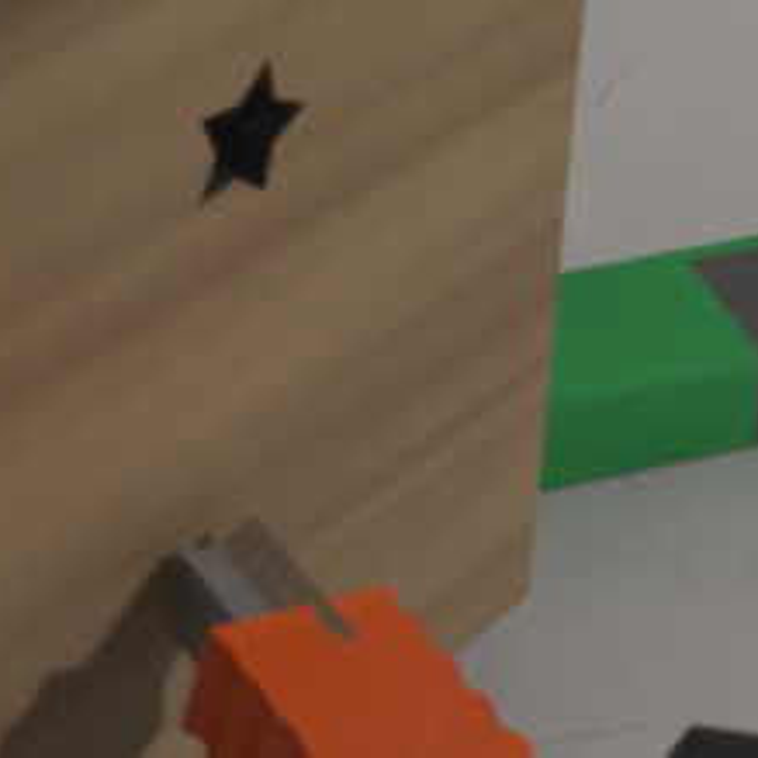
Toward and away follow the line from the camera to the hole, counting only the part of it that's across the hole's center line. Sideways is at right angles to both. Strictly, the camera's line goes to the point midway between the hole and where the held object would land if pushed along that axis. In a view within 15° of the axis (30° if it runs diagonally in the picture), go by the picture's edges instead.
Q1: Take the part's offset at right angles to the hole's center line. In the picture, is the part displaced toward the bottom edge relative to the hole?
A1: Yes
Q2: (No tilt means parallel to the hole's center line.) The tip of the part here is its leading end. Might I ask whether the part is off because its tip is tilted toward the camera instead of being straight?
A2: No
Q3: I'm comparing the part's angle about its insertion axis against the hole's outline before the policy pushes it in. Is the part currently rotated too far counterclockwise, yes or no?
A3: No.
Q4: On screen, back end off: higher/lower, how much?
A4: Lower, 12°
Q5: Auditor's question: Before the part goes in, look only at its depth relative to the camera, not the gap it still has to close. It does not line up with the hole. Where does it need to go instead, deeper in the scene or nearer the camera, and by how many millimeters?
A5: Nearer the camera, 18 mm
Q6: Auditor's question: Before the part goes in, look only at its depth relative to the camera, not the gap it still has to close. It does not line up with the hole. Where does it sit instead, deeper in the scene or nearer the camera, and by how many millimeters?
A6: Deeper in the scene, 18 mm
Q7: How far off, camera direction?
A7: 18 mm too far from the camera.
